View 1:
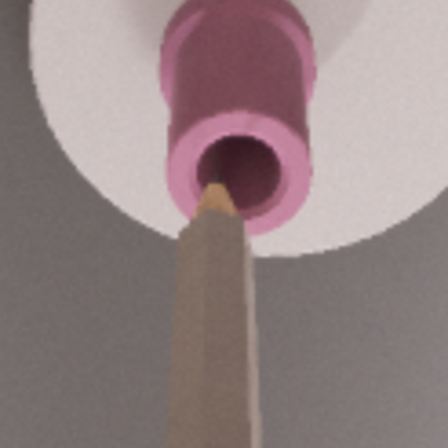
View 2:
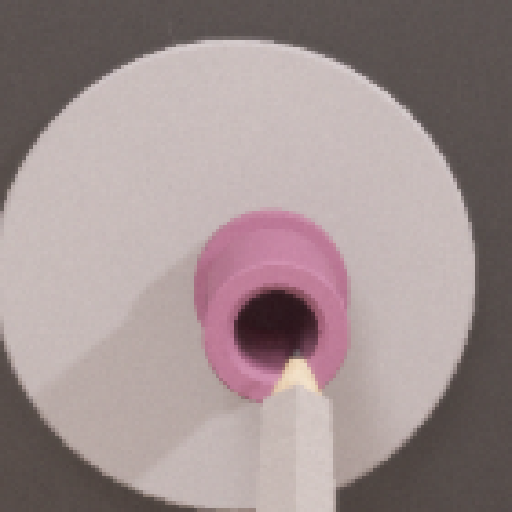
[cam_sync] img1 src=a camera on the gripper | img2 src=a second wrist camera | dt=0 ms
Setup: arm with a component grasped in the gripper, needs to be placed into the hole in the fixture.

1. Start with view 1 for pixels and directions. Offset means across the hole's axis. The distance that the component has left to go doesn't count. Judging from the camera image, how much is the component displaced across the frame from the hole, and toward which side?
3 mm toward the left

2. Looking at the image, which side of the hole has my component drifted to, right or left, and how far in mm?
Left, 3 mm

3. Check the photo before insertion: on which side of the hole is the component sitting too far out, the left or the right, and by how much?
The left, 3 mm

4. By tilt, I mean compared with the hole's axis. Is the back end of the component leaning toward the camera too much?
Yes

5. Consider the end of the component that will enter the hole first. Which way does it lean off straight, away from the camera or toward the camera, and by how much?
Away from the camera, 8°

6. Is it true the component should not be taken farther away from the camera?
No

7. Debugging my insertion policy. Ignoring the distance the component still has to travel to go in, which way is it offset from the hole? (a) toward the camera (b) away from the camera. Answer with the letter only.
a

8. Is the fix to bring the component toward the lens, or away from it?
Away from the lens, 1 mm.
